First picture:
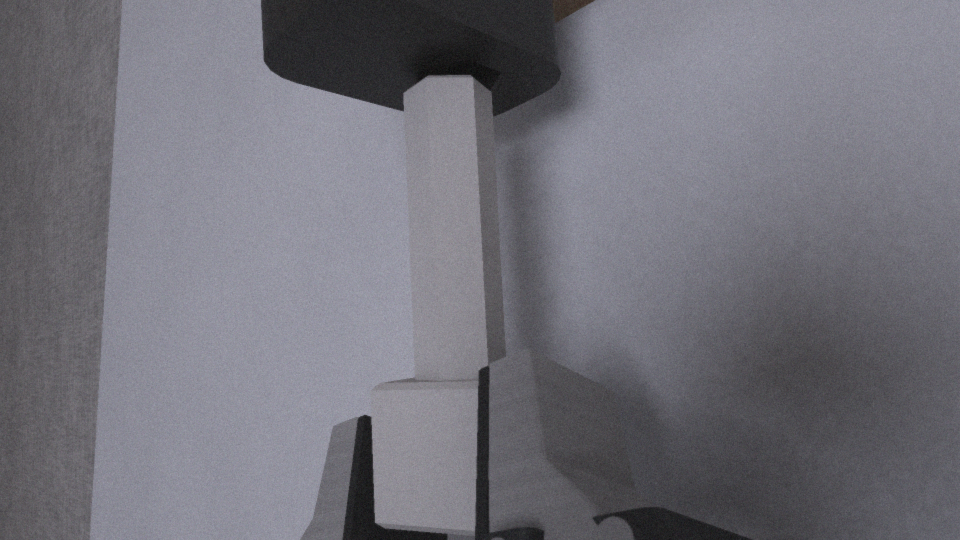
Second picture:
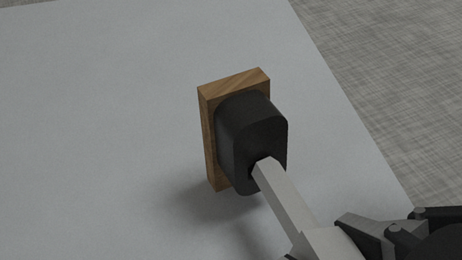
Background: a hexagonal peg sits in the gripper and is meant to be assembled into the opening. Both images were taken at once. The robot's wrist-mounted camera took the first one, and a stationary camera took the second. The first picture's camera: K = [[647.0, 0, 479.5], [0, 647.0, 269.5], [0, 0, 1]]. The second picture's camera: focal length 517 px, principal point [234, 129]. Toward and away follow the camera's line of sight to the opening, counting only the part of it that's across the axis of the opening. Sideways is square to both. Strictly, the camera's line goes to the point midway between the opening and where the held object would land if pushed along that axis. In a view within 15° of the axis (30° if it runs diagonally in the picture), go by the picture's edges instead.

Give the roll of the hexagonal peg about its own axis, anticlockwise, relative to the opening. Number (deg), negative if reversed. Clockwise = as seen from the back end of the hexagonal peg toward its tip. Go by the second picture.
-21
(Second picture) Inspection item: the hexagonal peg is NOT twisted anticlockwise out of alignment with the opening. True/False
True
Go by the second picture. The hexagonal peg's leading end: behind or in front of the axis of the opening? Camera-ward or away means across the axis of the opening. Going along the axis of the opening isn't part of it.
in front
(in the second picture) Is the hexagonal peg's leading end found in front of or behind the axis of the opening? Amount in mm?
in front, 3 mm
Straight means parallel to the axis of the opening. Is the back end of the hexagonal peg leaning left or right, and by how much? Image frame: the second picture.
Left, 4°
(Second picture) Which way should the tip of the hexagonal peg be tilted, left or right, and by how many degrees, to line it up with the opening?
Left, 4 degrees
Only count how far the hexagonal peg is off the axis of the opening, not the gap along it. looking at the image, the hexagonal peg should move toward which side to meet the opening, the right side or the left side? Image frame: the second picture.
the left side
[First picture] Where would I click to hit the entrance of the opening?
[457, 83]
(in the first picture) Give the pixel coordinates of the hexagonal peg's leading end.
[447, 89]
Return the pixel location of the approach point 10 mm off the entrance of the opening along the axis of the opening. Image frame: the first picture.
[462, 140]
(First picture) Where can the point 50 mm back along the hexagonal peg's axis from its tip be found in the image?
[462, 398]
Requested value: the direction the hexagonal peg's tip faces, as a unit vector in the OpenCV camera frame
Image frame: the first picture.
[-0.05, -0.99, 0.10]
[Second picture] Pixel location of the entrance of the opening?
[260, 169]
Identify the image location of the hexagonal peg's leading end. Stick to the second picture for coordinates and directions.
[264, 166]
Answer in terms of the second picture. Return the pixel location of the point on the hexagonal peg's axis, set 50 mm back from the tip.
[315, 249]
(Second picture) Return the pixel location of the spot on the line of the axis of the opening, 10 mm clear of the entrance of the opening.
[271, 183]
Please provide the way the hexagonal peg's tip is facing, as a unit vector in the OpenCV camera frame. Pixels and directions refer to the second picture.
[-0.38, -0.62, 0.69]
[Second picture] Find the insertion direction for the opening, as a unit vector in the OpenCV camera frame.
[-0.44, -0.60, 0.67]
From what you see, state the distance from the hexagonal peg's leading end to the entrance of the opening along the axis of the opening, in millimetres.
2 mm
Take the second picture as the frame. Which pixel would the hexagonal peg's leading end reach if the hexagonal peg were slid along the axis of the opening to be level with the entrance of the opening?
[262, 164]
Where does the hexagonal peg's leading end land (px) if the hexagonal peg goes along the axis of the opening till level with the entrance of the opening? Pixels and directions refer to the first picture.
[446, 77]
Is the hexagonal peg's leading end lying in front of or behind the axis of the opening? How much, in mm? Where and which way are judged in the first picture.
in front, 3 mm
